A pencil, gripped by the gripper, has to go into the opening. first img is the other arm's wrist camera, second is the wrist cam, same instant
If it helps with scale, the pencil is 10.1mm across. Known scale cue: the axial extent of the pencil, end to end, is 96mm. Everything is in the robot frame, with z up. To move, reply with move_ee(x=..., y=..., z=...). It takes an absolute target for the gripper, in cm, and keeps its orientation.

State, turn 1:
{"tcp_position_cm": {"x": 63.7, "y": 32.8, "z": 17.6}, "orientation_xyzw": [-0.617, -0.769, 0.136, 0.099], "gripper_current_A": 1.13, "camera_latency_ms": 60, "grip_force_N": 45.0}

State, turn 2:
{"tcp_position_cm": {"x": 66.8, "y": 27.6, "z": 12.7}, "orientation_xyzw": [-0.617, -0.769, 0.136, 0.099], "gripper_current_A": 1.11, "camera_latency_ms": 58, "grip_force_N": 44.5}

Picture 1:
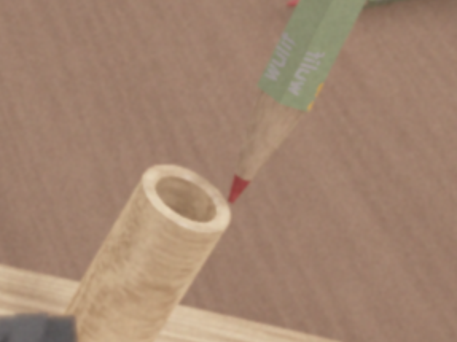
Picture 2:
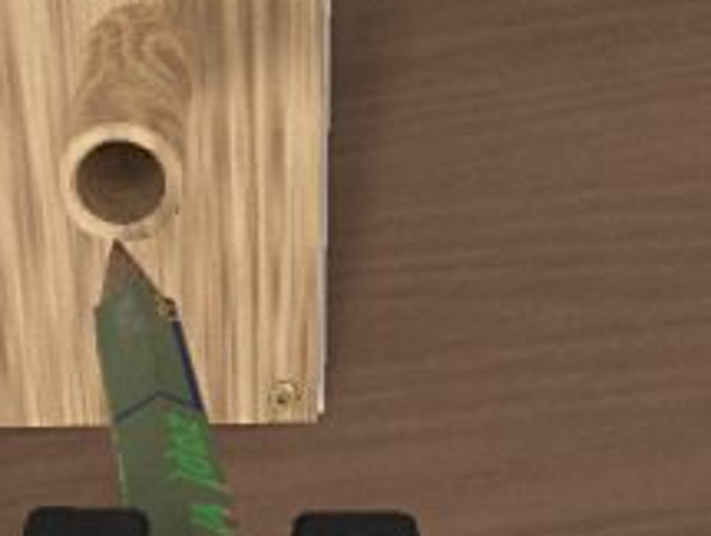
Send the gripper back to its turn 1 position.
move_ee(x=63.7, y=32.8, z=17.6)
